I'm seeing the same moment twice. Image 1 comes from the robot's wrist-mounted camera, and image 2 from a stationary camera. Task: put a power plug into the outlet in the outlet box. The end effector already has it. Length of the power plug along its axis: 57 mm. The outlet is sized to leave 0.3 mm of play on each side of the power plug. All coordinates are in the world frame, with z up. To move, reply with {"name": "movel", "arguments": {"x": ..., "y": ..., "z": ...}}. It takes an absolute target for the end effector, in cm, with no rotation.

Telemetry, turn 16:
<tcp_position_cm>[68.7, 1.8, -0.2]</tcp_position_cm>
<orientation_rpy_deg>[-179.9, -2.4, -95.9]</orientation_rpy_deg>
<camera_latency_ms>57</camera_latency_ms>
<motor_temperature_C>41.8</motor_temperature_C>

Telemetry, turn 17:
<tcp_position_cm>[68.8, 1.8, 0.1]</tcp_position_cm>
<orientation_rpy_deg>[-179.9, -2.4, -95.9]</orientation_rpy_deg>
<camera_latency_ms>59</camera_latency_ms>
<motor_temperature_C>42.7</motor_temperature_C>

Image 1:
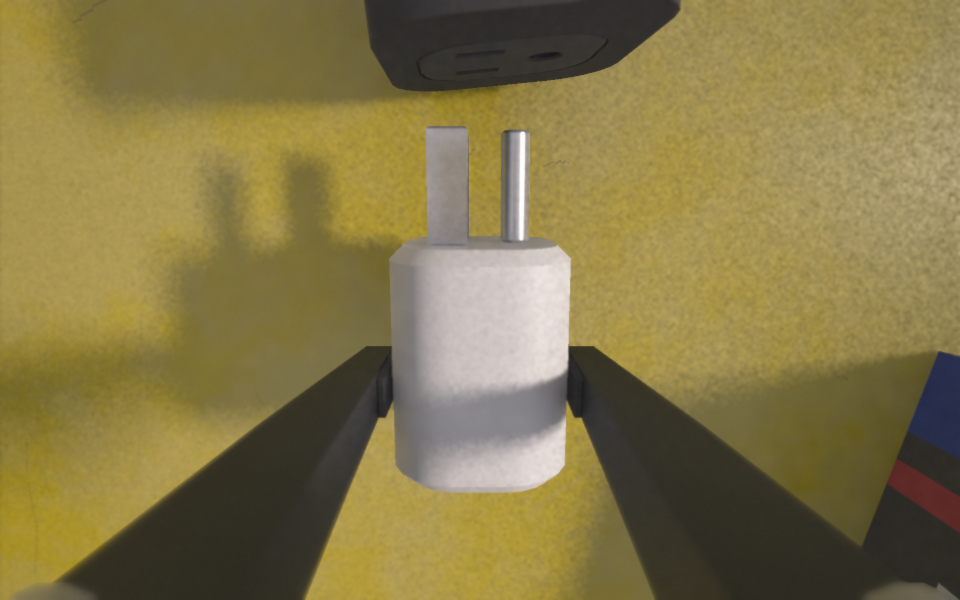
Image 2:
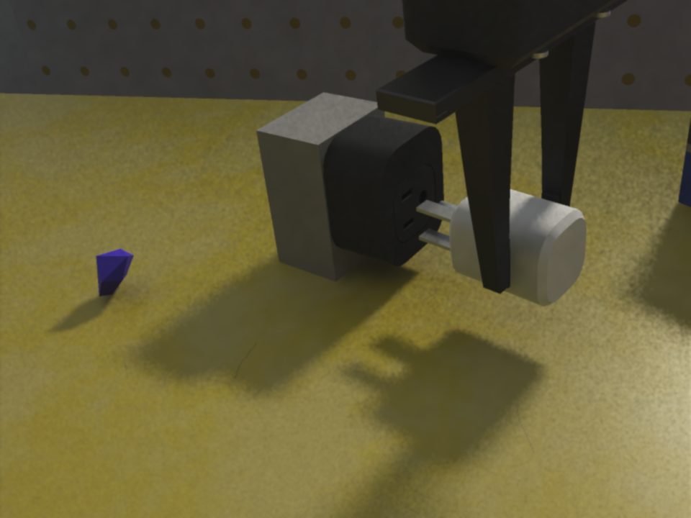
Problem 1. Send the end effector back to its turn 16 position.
{"name": "movel", "arguments": {"x": 68.7, "y": 1.8, "z": -0.2}}
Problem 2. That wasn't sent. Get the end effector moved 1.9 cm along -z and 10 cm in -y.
{"name": "movel", "arguments": {"x": 68.8, "y": -8.2, "z": -1.8}}
